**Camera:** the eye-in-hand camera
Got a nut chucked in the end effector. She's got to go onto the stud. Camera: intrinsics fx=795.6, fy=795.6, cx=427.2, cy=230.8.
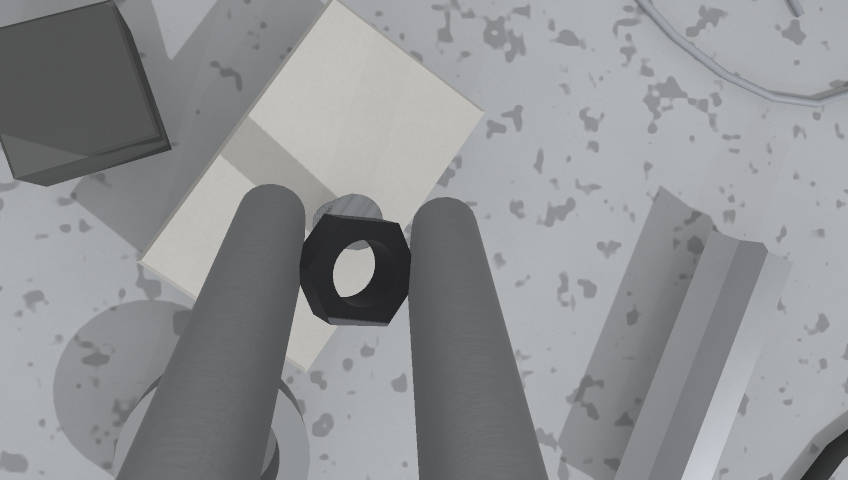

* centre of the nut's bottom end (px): [345, 265]
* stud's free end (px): [356, 221]
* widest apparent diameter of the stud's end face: 55 px
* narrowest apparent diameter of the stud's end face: 55 px
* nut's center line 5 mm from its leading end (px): [356, 270]
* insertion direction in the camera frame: [-0.22, 0.01, 0.98]
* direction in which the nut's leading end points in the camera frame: [-0.45, -0.11, 0.89]
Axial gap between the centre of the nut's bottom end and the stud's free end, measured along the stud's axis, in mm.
Unclear when looking along the axis: probably 0 to 14 mm. A look from the side would settle it.
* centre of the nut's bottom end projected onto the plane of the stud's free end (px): [338, 263]
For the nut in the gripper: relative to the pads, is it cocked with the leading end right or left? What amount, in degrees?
left, 21.9°
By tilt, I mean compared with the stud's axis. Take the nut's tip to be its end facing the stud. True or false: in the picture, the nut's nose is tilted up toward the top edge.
True
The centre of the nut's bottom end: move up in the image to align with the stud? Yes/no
yes
